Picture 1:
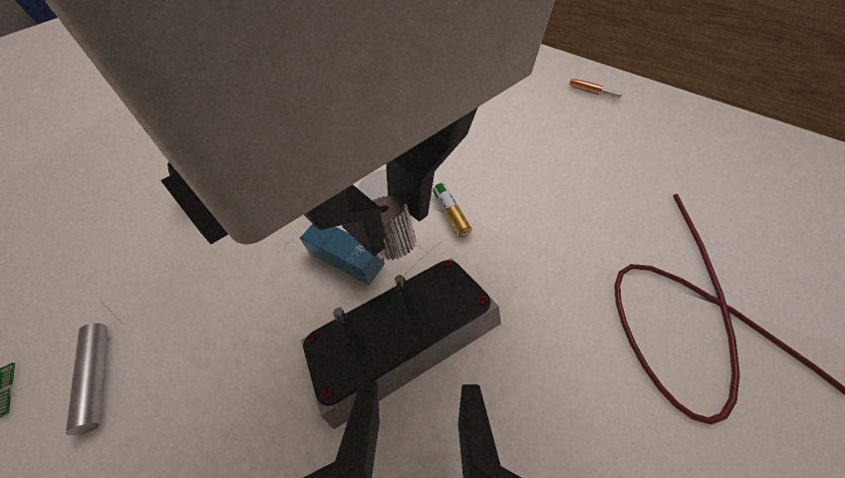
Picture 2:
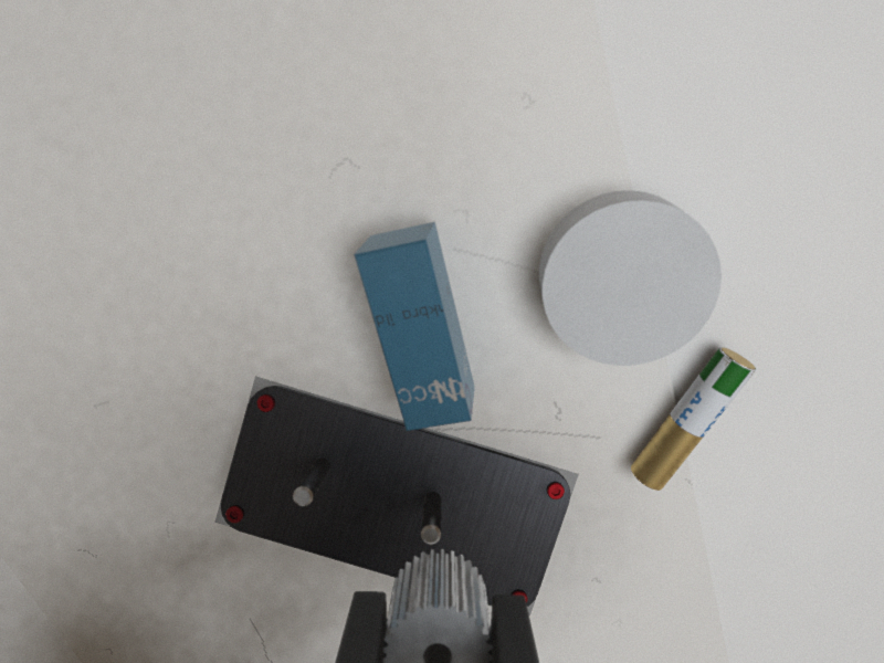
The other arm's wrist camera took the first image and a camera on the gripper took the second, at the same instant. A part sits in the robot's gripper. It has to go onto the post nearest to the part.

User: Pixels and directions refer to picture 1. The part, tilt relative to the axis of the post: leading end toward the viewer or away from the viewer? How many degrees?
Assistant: 0°

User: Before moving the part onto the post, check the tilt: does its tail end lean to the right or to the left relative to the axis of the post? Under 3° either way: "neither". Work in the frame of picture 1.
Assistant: neither

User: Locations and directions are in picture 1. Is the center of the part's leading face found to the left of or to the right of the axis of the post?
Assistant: right

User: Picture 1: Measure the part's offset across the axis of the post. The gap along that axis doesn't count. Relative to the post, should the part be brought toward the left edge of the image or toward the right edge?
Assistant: It should be brought toward the left edge.

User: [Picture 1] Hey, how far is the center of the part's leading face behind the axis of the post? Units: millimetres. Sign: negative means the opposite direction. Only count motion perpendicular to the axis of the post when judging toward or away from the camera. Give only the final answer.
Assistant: -1.4

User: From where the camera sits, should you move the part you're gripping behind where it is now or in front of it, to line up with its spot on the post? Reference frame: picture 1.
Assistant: Behind
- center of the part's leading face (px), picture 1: (395, 244)
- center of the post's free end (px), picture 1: (399, 277)
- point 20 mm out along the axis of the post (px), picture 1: (389, 249)
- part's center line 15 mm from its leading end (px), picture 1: (386, 220)
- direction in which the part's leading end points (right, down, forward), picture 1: [0.20, 0.75, 0.63]
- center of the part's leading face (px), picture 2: (439, 594)
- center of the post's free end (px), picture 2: (430, 535)
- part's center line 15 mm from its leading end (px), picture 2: (438, 635)
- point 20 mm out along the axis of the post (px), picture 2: (428, 575)
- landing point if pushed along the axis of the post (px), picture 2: (440, 546)
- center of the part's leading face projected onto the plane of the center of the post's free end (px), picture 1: (406, 276)
